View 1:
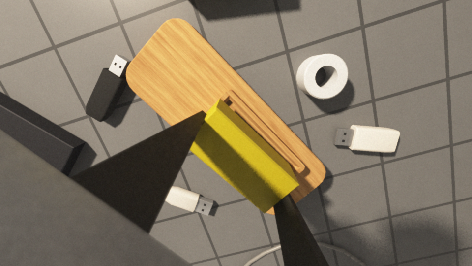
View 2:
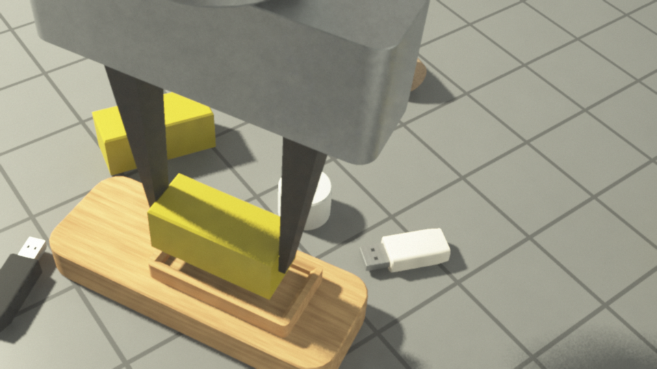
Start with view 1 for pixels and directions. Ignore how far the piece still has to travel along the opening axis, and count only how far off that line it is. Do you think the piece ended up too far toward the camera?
Yes
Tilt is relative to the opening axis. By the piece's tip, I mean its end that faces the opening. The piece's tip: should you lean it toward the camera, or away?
away
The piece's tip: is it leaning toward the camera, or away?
toward
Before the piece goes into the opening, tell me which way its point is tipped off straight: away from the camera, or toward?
Toward
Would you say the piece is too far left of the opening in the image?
Yes
